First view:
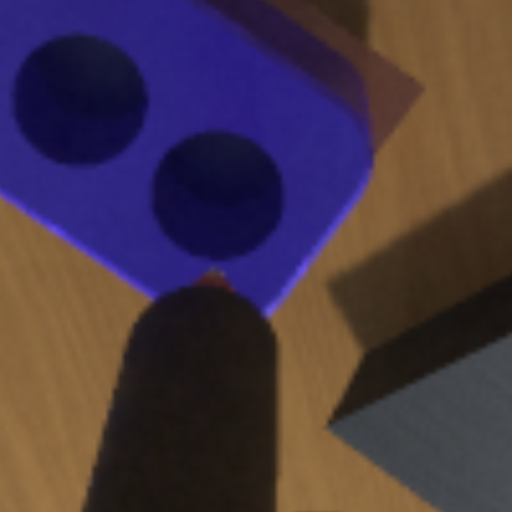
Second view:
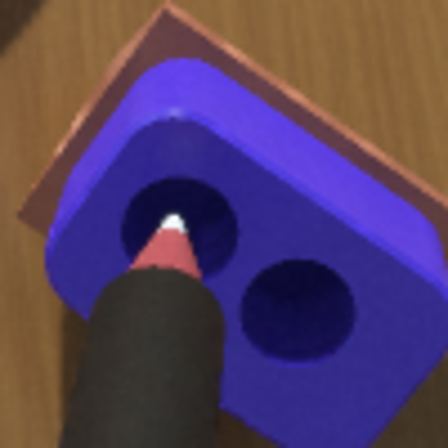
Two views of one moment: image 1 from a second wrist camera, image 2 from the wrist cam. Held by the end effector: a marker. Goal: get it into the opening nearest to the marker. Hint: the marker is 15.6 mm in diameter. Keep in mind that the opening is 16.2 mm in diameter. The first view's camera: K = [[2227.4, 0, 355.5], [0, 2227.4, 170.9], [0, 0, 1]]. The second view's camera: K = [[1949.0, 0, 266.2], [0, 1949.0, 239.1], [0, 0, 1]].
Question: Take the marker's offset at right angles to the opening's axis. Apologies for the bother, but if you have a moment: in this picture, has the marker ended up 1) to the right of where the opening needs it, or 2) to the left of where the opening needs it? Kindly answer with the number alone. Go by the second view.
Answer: 2

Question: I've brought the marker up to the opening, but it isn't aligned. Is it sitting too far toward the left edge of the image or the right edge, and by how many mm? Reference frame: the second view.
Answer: The left edge, 1.0 mm

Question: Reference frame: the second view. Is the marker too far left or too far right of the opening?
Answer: left

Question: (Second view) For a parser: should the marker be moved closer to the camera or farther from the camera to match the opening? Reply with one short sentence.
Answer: It should be moved farther from the camera.

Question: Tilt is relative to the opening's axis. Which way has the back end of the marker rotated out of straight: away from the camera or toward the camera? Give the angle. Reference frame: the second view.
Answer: Away from the camera, 2.6°

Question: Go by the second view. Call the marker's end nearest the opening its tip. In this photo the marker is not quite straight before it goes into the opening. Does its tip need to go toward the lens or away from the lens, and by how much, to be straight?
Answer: Away from the lens, 2.6°
